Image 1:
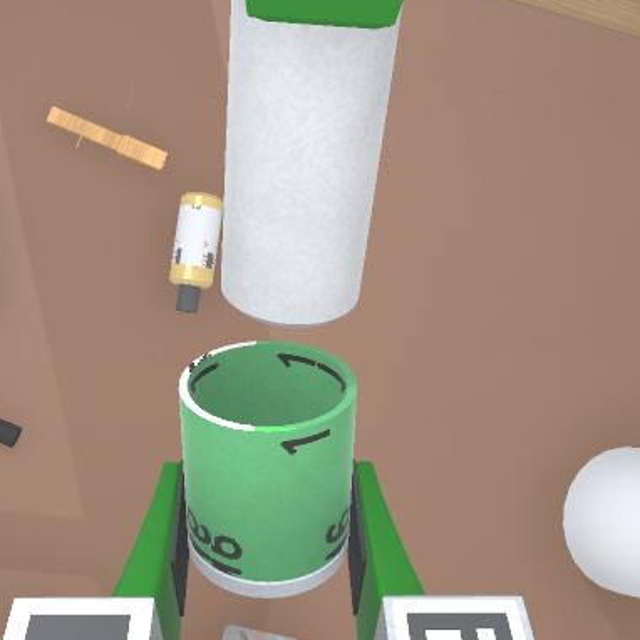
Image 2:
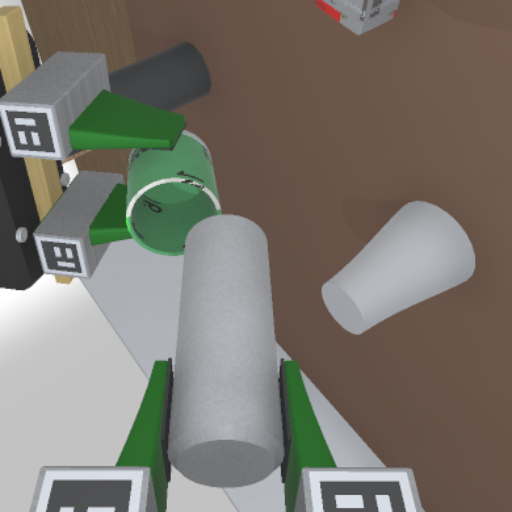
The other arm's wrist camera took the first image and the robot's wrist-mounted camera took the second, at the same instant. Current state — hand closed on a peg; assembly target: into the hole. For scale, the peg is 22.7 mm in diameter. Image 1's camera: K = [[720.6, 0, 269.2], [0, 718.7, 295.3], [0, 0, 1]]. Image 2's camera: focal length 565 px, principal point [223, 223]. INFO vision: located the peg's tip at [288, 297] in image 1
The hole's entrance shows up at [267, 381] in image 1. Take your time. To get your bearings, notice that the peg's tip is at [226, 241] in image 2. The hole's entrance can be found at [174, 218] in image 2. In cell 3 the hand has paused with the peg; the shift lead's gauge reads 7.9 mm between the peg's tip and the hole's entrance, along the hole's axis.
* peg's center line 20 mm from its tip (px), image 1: [299, 183]
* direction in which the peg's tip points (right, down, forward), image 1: [-0.07, 0.86, 0.50]
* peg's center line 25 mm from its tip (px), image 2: [226, 310]
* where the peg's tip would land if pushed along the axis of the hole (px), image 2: [223, 224]
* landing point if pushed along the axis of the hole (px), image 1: [288, 339]
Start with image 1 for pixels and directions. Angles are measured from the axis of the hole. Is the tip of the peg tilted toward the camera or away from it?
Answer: away
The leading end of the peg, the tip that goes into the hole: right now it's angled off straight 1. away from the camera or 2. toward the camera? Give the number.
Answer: 1
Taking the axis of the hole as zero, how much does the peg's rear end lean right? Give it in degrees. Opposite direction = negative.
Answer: 4
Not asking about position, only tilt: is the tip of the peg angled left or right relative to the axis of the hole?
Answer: left
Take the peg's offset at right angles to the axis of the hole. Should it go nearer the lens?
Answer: Yes
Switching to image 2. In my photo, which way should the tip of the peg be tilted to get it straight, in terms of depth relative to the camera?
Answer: Away from the camera
